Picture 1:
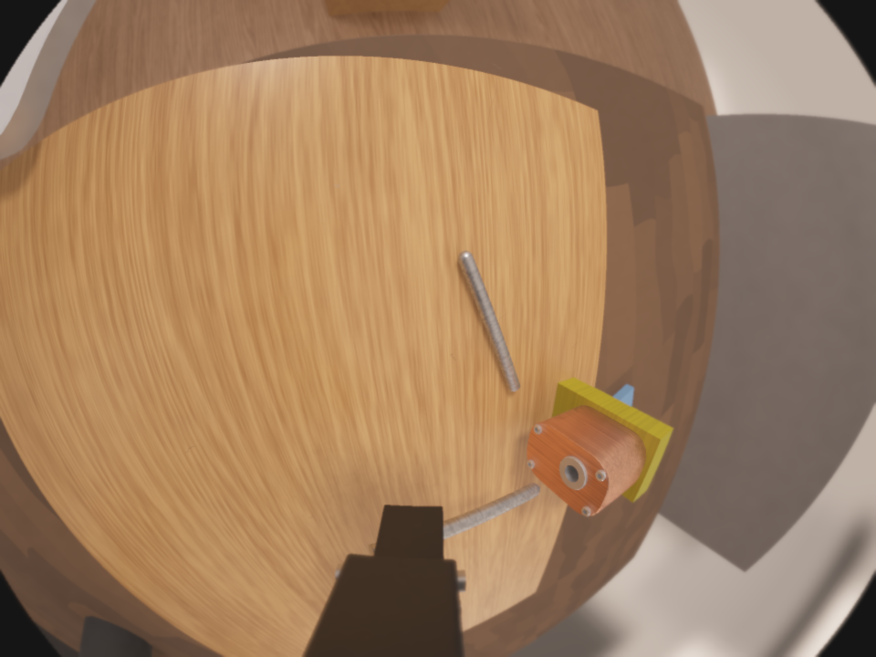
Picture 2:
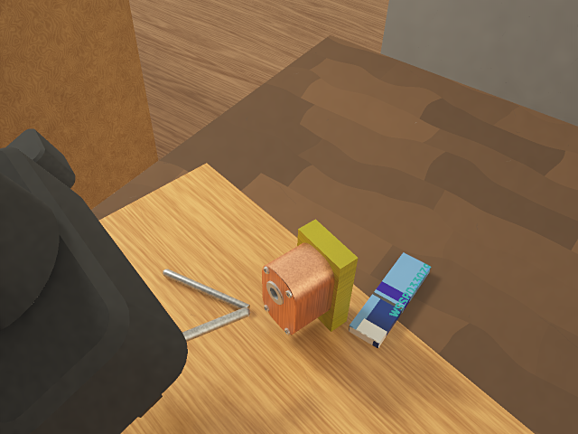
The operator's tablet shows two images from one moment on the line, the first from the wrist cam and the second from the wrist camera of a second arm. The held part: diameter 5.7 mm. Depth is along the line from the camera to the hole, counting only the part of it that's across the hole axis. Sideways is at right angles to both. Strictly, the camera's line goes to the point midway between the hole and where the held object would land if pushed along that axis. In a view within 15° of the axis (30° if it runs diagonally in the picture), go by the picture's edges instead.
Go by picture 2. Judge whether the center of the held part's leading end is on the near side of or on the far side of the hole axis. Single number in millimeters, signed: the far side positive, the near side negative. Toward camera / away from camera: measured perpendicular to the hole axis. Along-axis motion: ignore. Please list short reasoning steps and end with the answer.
Picture 2: tip at (249, 310), hole at (273, 293)
Picture 1: tip at (537, 487), hole at (571, 473)
Let g be the gap along the axis, d the offset away from picture 2's camera, and s the offset downward in picture 2
s ≈ 1.0 mm
In picture 2 it looks 16.7 mm out along the axis: 0.93 g + 0.36 d = 16.7
In picture 1 it looks -1.8 mm across the axis (down is positive): -1.0 d + 0.05 s = -1.8
Solving: g = 17.2 mm, d = 1.8 mm
So: 1.8
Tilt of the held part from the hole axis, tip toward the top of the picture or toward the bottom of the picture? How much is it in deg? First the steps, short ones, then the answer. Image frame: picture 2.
Tip at (249, 310)
30 mm back along its center line: (200, 330)
If it were straight, that would be at (204, 338)
The difference has a component of 8.8 px toward the top of the picture
At about 1.85 px/mm, that's 8.8 / 1.85 = 4.8 mm
Its tail end leans asin(4.8 / 30) = 9° that way, so its tip points toward the bottom of the picture
So: 9° down
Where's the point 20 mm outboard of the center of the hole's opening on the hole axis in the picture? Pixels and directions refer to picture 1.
(535, 493)
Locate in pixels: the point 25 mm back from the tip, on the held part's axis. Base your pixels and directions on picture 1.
(487, 511)
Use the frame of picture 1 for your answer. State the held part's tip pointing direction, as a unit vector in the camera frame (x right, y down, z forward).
[0.85, -0.02, 0.53]
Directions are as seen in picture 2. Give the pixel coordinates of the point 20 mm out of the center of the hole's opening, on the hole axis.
(245, 311)
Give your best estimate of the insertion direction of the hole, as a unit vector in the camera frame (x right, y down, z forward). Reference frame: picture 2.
[0.79, -0.43, 0.44]
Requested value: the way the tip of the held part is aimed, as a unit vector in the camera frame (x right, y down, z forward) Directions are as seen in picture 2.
[0.85, -0.28, 0.44]
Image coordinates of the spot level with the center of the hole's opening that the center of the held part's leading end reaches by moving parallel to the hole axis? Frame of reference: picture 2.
(273, 295)
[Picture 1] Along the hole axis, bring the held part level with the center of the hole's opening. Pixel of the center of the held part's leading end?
(568, 471)
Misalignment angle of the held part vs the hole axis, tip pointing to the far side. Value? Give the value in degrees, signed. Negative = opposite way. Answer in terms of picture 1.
9
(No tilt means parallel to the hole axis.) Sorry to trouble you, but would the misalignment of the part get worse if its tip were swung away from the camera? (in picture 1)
Yes
